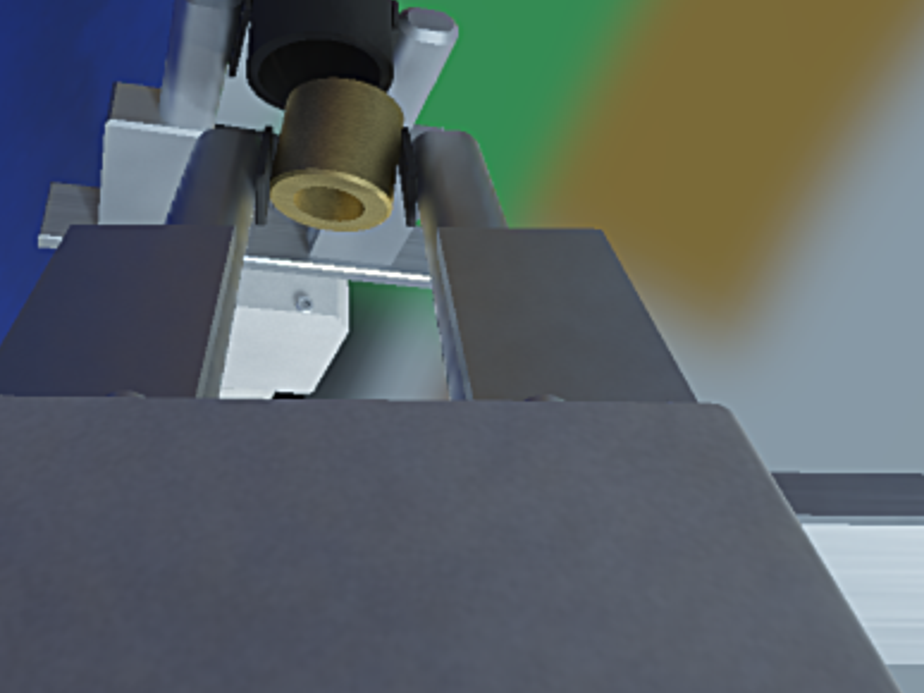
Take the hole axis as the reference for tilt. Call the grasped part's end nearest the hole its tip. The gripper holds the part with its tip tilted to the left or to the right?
The tip is tilted to the right.

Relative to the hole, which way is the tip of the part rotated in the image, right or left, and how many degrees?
Right, 8 degrees

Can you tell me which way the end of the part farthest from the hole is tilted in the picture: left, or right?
Left

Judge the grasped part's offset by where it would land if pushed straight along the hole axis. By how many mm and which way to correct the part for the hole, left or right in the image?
4.9 mm left

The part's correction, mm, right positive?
-4.9 mm

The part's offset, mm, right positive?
4.9 mm

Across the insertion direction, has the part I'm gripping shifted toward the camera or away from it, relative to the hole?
It has shifted away from the camera.
